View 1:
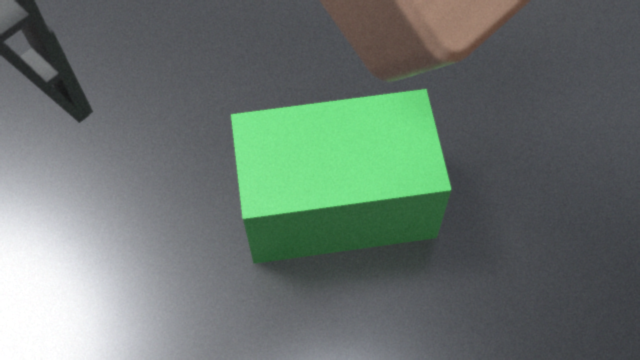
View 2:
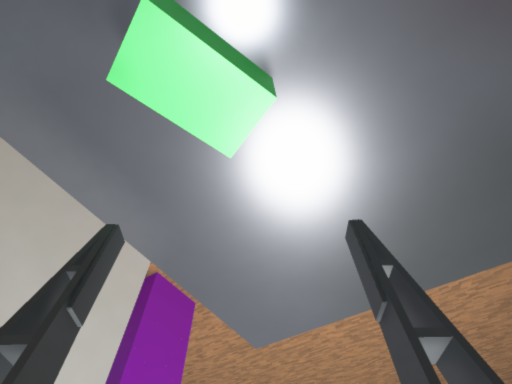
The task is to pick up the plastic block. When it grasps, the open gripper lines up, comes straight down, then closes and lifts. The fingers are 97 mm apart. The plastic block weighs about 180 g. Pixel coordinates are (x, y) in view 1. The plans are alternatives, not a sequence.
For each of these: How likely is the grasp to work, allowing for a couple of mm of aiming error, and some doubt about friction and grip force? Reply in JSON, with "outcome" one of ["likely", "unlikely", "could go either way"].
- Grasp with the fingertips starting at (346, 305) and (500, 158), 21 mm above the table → {"outcome": "unlikely"}
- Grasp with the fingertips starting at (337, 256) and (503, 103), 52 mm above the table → {"outcome": "unlikely"}
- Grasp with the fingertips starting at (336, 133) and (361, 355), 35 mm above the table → {"outcome": "unlikely"}
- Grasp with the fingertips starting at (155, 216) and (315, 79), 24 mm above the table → {"outcome": "unlikely"}
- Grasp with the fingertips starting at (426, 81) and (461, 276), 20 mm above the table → {"outcome": "could go either way"}
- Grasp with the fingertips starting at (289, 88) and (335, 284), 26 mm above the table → {"outcome": "likely"}
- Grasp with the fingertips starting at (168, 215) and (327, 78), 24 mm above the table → {"outcome": "unlikely"}
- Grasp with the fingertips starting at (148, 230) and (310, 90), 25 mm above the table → {"outcome": "unlikely"}
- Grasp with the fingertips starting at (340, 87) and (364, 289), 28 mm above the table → {"outcome": "likely"}
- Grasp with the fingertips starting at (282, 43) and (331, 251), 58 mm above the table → {"outcome": "unlikely"}
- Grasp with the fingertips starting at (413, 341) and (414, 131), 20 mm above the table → {"outcome": "unlikely"}
